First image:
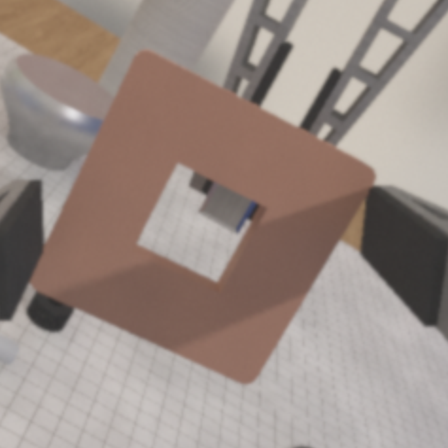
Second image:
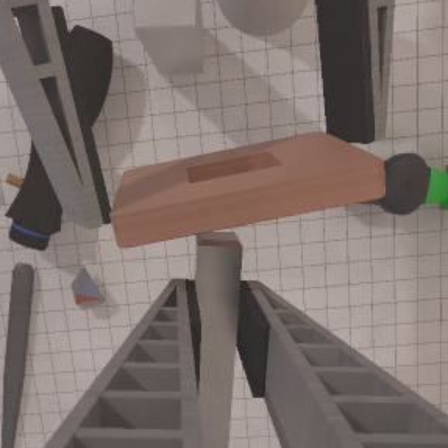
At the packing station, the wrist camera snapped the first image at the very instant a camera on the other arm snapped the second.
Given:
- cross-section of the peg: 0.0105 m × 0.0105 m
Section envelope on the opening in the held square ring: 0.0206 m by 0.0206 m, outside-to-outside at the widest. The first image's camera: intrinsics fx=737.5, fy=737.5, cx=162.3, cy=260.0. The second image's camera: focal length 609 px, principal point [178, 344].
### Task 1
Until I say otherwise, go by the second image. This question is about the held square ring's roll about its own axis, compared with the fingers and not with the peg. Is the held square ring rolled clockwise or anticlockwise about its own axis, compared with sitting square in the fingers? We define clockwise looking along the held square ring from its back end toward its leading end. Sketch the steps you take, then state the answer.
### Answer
Across its leading end, its midline runs from [124, 218] to [350, 173]
Square in the fingers, that would run from [132, 228] to [326, 167]
So it's rolled about 26° clockwise
Answer: clockwise

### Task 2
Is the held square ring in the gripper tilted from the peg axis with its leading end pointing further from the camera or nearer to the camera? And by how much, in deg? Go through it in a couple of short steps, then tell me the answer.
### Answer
If it were straight, the held square ring would be seen about 80° from end-on
It's seen about 78° from end-on
Its back end leans 80 - 78 = 2° nearer to the camera, so its leading end points further from the camera
Answer: further, 2°

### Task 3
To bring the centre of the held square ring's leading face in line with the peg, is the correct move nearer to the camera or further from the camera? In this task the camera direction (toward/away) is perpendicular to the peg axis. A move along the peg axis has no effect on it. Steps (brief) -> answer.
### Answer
Leading end at [236, 196], peg at [218, 235]
Gap along the axis ≈ 8.4 mm
Pushed straight on, it lands at [233, 231]
Its miss has a component of 5.2 px further from the camera
Scale that way ≈ 0.99 px/mm
Offset = 5.2 / 0.99 = 5.3 mm
Answer: nearer

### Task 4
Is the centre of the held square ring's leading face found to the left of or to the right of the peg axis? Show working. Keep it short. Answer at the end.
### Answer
Leading end at [236, 196], peg at [218, 235]
Gap along the axis ≈ 8.4 mm
Pushed straight on, it lands at [233, 231]
Its miss has a component of 14.5 px to the right
Scale that way ≈ 4.2 px/mm
Offset = 14.5 / 4.2 = 3.5 mm
Answer: right
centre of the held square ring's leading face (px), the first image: [197, 221]
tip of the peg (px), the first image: [228, 204]
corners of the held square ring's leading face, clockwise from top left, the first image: [140, 44], [371, 165], [247, 374], [30, 274]
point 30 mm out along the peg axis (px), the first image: [211, 229]
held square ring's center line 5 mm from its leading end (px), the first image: [198, 227]
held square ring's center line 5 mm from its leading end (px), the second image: [232, 174]
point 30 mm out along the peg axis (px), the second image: [226, 97]
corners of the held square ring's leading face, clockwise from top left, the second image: [129, 195], [322, 156], [389, 197], [116, 250]
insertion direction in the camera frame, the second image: [-0.03, 0.91, 0.40]
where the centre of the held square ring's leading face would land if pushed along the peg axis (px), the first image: [202, 214]

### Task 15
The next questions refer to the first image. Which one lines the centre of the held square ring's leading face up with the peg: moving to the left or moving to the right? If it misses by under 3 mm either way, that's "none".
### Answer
right
